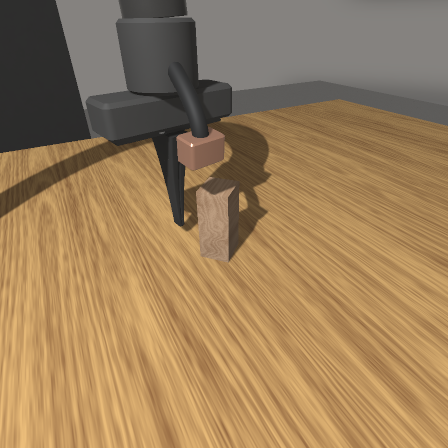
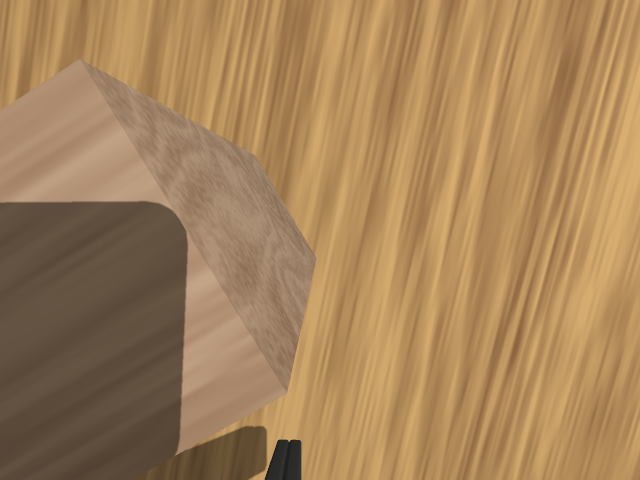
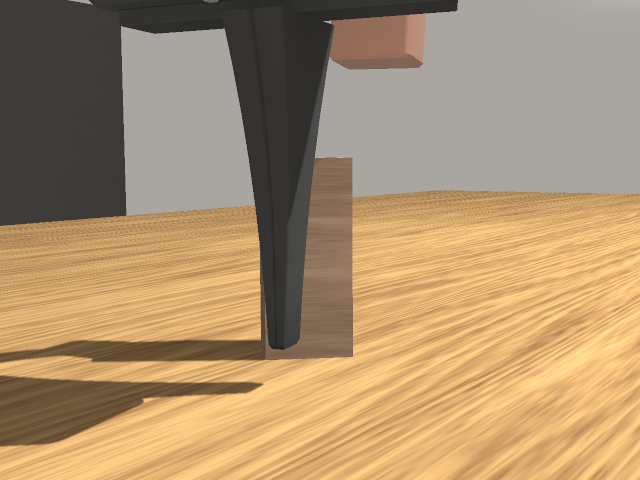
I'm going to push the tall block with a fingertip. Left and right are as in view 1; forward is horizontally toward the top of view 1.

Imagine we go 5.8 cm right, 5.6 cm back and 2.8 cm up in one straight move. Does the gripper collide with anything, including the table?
Yes
